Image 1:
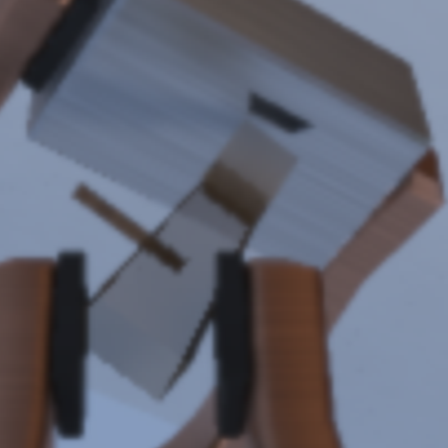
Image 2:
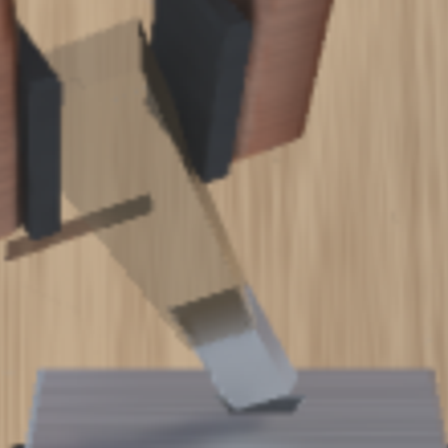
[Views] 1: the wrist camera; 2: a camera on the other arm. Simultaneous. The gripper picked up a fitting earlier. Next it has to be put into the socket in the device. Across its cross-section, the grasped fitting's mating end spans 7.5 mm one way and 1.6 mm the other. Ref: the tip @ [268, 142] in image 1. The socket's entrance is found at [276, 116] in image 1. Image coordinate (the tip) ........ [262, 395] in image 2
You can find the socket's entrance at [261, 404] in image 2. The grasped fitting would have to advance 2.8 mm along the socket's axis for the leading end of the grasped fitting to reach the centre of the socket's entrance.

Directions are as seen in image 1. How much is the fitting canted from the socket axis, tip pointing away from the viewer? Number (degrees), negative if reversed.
7.0

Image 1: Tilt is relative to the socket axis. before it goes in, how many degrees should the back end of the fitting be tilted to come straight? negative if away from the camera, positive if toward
-7.0°

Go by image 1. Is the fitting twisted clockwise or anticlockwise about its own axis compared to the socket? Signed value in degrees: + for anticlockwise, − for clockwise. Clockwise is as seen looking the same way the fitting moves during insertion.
2.4

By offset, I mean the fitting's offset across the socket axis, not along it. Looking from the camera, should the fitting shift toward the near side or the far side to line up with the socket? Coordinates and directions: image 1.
Near side

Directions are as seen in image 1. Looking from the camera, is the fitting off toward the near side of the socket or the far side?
Far side
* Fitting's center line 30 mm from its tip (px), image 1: [168, 289]
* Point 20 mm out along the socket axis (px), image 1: [290, 222]
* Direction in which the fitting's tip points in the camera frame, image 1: [0.37, -0.53, 0.76]
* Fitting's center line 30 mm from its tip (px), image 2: [129, 167]
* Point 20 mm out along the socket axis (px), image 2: [264, 232]
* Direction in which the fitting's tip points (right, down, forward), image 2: [0.35, 0.55, 0.76]
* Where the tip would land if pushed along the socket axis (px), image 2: [261, 417]
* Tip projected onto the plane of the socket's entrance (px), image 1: [267, 128]
